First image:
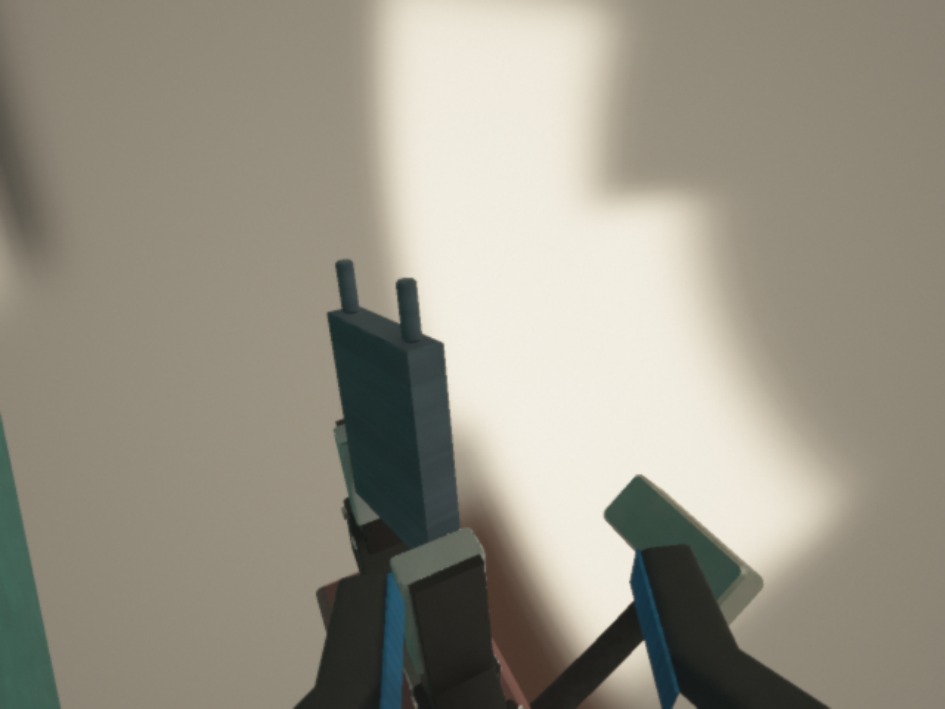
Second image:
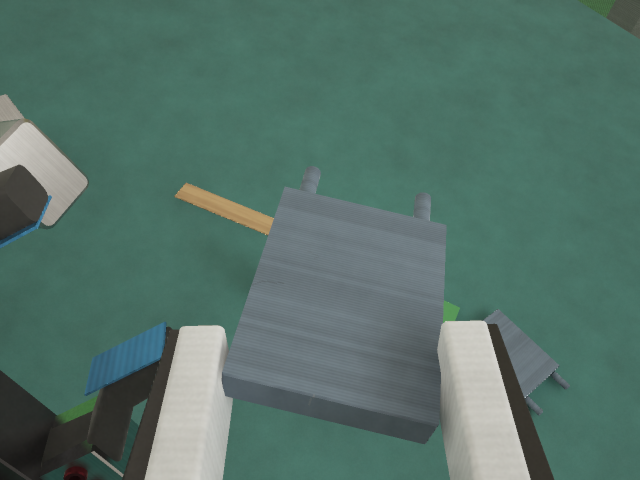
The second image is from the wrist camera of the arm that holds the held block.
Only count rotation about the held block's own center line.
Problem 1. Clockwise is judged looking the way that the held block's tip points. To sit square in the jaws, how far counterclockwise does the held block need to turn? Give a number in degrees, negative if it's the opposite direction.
11
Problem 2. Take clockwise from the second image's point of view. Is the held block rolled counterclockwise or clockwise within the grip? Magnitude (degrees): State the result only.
11 deg clockwise
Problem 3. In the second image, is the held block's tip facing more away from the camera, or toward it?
Away
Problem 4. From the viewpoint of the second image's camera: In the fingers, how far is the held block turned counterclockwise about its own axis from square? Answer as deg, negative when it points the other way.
-11
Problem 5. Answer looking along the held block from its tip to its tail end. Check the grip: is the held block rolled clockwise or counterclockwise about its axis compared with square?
Counterclockwise
